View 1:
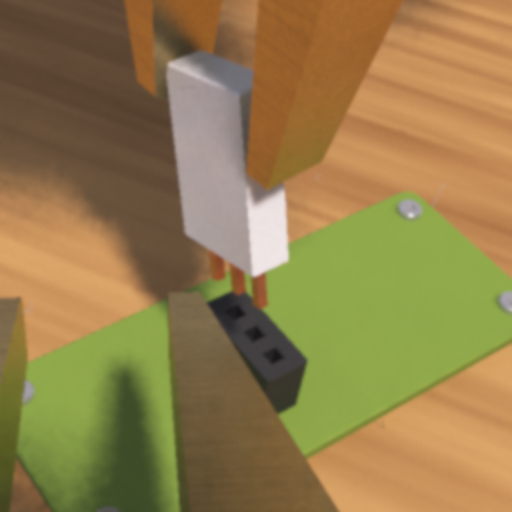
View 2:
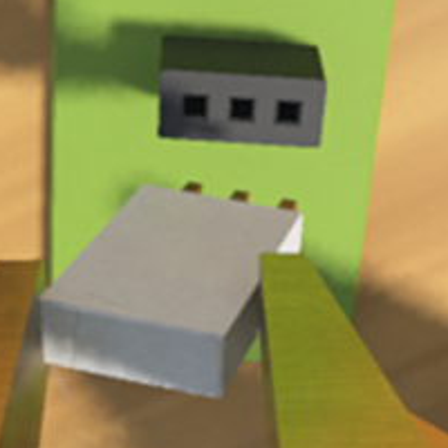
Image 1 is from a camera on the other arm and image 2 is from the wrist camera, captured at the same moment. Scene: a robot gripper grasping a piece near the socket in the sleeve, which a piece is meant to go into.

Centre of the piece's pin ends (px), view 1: x=239, y=291
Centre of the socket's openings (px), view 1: x=254, y=332
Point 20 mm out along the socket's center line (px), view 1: x=271, y=243
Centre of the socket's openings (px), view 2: x=241, y=109
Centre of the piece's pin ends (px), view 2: x=242, y=197
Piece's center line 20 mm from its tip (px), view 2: x=180, y=280
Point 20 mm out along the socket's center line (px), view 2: x=248, y=187
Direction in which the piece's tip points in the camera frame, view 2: [0.26, -0.46, 0.85]
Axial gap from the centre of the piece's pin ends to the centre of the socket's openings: 12.4 mm
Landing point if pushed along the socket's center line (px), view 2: x=238, y=149
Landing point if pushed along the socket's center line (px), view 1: x=230, y=344
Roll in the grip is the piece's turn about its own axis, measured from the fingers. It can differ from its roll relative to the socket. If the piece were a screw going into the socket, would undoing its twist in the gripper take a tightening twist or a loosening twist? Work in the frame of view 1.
It would take a loosening twist of 5 degrees.
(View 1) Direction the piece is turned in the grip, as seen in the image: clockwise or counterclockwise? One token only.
clockwise
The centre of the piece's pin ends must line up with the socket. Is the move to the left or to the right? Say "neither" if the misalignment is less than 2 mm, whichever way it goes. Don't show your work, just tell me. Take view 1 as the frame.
Right
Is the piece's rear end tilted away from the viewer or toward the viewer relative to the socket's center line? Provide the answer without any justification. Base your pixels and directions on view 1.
Away
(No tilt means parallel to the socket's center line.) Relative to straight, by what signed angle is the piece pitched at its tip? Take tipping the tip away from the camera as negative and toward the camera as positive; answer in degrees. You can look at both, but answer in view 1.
+14°
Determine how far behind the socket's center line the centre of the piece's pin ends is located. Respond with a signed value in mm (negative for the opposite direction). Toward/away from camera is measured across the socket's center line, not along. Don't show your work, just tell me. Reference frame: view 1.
-3.2
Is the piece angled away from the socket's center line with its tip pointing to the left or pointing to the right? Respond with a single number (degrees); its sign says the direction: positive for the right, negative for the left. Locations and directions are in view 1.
12
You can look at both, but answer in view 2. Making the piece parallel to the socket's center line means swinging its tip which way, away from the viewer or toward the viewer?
Toward
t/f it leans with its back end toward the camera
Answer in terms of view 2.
true
